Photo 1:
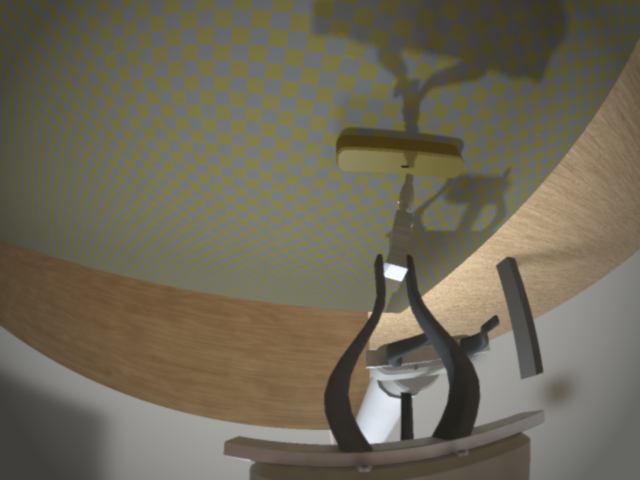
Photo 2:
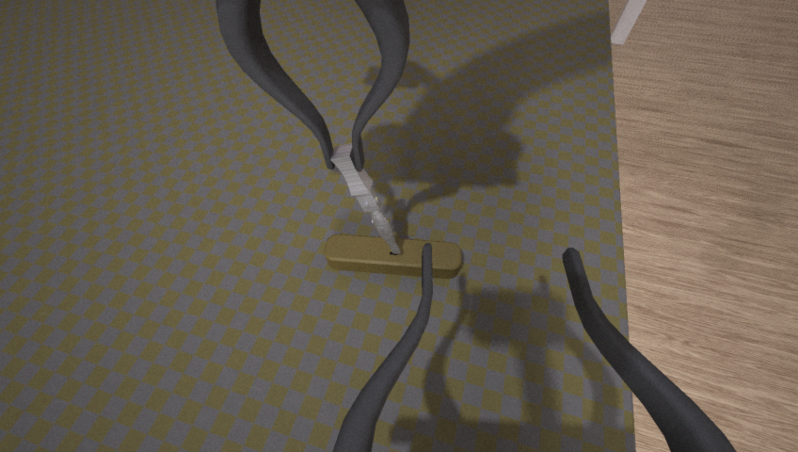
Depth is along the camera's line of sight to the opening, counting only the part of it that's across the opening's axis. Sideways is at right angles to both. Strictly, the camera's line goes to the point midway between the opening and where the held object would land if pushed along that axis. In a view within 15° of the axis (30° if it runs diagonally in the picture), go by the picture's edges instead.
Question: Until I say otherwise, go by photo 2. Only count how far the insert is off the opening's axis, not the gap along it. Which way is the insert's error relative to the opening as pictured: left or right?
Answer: Right

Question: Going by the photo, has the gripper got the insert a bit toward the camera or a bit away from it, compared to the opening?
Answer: A bit toward the camera, 2.7 mm.

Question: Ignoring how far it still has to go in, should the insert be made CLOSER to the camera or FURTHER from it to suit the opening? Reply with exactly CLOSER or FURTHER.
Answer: FURTHER

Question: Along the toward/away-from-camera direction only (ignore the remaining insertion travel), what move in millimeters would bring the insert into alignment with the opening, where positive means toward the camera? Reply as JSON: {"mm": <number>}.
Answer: {"mm": -2.7}

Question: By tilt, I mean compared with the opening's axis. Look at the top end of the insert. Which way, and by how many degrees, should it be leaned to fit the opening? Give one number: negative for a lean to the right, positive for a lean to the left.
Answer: -16°

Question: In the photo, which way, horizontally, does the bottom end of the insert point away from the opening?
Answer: Right

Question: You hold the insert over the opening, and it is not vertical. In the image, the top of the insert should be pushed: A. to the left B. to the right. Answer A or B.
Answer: B

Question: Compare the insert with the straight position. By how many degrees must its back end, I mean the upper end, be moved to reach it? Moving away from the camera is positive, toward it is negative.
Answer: -10°

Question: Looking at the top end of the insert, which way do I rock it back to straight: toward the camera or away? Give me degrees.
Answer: Toward the camera, 10°
